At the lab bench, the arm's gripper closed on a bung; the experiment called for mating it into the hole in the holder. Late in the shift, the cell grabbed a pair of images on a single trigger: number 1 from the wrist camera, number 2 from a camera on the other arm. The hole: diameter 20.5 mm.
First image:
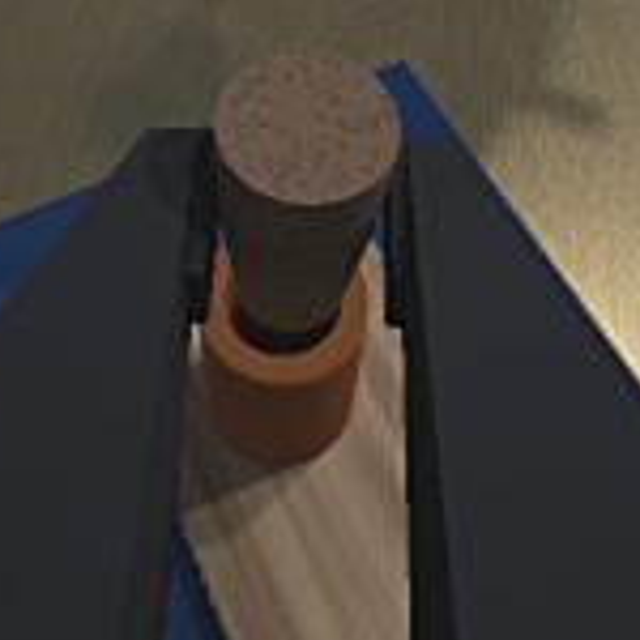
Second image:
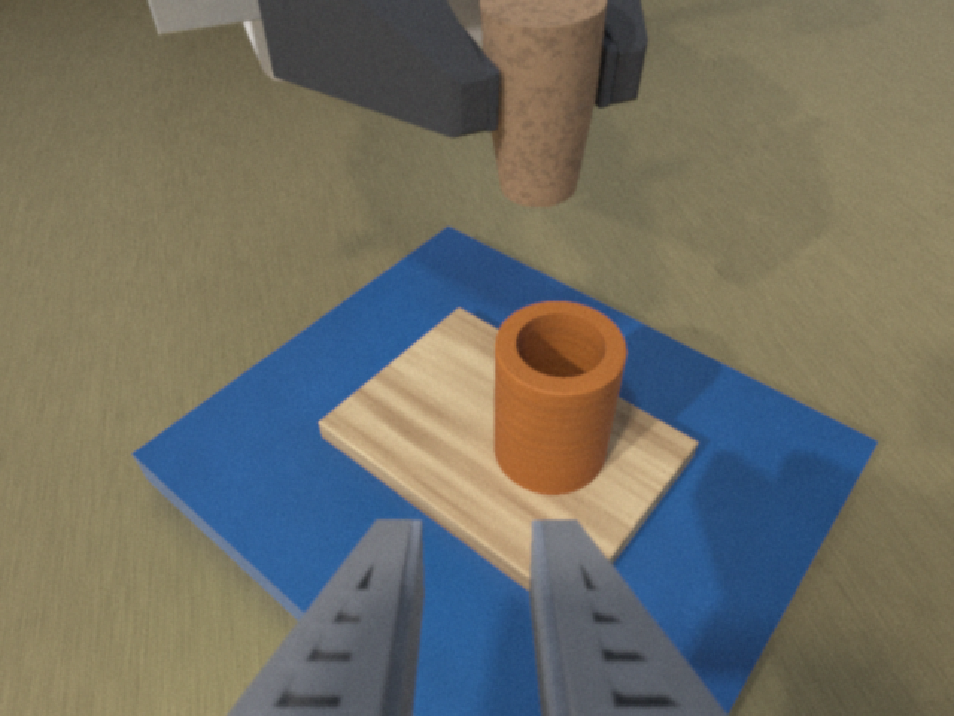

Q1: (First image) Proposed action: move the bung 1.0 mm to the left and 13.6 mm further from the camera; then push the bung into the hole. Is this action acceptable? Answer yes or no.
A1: No. Swing the bung's tail end 2 deg to the left, pivoting on its tip. Then make that move, and guide it straight in.
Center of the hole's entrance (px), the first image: x=283, y=298
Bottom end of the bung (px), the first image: x=290, y=276
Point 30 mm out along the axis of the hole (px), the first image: x=286, y=207
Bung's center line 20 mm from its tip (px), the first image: x=299, y=199
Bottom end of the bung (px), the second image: x=538, y=184
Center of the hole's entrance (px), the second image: x=560, y=344
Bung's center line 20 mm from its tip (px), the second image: x=540, y=92
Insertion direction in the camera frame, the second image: [0.01, 0.68, 0.73]
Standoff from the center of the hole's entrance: 34.4 mm
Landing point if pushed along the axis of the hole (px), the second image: x=531, y=307
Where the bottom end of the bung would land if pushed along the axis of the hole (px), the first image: x=287, y=377

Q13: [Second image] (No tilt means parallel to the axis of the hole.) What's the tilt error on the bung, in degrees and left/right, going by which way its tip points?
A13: 2° right

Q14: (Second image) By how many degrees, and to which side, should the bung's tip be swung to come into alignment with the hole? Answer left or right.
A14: 2 degrees, left

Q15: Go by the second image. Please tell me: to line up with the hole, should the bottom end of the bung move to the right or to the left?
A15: Right

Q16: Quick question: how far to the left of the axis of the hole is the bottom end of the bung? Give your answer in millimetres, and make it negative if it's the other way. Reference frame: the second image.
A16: 7.5
